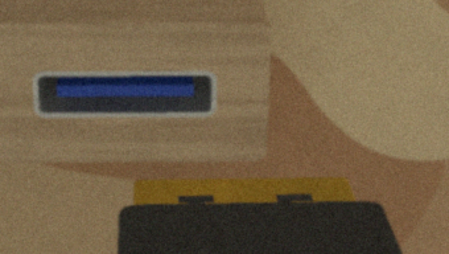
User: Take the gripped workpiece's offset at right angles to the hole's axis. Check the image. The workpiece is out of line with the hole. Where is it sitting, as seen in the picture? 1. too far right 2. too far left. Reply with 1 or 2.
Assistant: 1
